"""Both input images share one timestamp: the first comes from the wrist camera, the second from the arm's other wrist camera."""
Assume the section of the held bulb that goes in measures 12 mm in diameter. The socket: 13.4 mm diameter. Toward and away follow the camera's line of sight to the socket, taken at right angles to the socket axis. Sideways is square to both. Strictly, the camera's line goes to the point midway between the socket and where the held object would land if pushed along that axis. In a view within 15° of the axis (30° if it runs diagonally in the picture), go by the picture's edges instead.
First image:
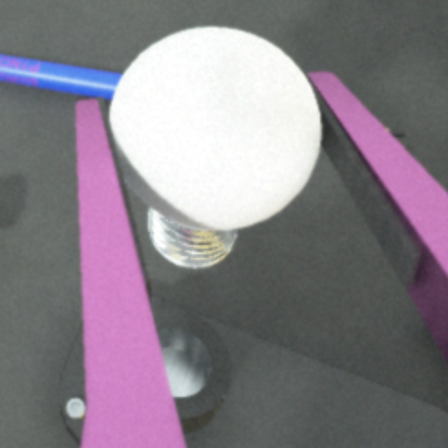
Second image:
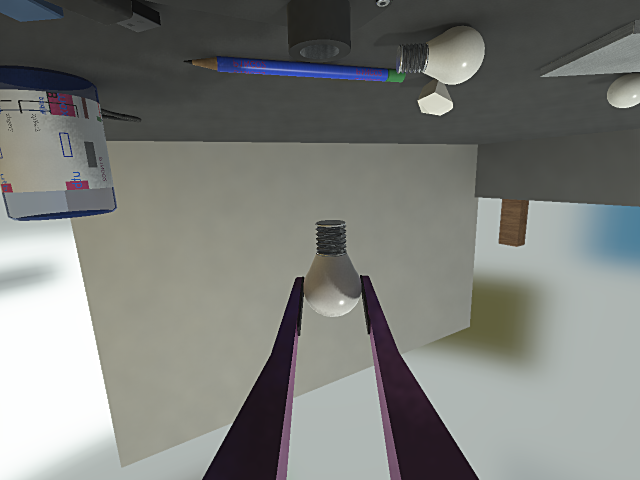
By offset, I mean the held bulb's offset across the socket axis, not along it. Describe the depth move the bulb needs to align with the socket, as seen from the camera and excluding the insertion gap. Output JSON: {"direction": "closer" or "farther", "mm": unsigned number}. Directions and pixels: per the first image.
{"direction": "farther", "mm": 1}
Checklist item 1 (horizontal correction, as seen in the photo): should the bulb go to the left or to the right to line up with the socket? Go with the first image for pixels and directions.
Right
